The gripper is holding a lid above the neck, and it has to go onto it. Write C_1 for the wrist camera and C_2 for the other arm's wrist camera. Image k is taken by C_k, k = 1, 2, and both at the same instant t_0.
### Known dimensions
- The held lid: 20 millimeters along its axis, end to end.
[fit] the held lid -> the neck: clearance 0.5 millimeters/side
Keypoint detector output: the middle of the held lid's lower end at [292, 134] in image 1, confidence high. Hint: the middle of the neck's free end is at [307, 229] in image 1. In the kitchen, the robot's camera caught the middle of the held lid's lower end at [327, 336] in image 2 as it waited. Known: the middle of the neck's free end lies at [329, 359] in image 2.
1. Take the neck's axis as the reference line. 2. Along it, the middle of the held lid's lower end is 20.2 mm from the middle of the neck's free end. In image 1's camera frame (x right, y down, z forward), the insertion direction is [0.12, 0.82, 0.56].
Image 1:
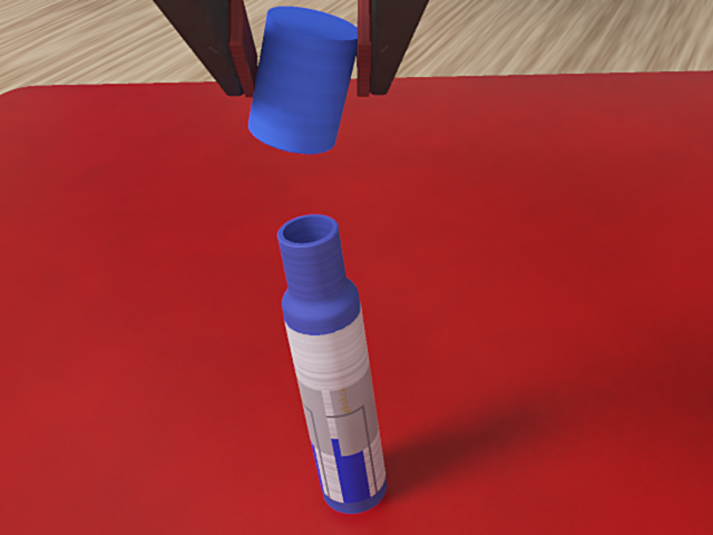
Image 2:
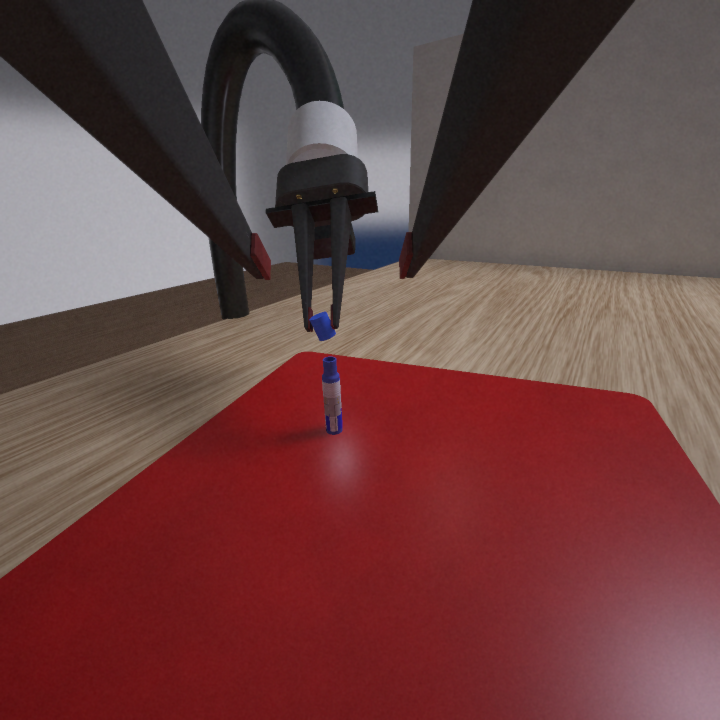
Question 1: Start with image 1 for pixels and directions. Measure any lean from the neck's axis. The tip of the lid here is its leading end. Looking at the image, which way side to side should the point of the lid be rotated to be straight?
Right
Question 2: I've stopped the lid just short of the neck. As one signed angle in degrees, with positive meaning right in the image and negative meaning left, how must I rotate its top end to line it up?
-20.1°
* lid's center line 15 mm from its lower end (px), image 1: [308, 51]
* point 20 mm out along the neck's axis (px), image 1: [290, 133]
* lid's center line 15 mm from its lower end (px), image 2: [320, 321]
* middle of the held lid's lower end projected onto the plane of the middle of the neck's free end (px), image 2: [329, 358]
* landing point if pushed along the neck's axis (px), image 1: [309, 232]
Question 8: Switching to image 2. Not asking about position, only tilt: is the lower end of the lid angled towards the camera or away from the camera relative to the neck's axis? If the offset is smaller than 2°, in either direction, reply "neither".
towards
